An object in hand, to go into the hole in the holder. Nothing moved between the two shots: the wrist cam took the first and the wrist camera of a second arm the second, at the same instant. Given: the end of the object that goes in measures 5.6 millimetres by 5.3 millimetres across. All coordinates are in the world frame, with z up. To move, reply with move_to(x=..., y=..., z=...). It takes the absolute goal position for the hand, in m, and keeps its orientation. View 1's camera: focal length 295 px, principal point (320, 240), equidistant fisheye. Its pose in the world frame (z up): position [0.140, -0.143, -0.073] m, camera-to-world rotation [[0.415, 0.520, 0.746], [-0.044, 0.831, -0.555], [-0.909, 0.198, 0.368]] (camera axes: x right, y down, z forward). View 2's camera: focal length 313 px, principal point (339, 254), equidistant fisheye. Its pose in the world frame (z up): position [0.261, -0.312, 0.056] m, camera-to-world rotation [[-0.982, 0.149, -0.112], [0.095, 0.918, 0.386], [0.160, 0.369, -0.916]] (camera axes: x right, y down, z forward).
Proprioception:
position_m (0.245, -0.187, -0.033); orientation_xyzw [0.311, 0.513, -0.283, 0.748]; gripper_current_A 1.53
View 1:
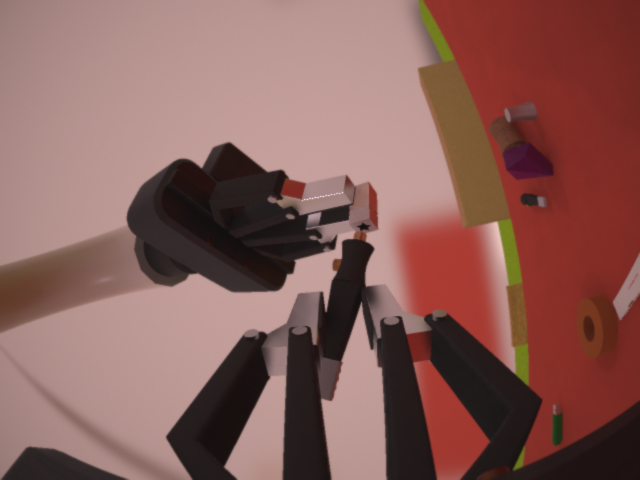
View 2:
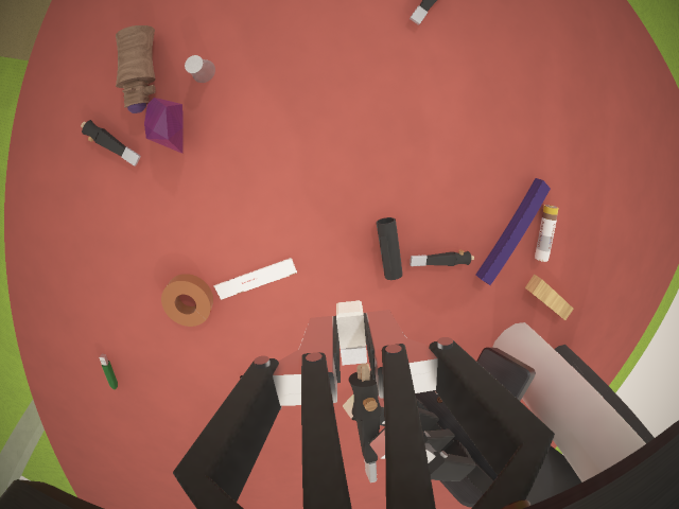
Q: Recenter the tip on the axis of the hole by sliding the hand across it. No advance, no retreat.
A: move_to(x=0.249, y=-0.187, z=-0.033)

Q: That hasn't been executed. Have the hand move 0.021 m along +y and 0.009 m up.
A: move_to(x=0.245, y=-0.166, z=-0.024)
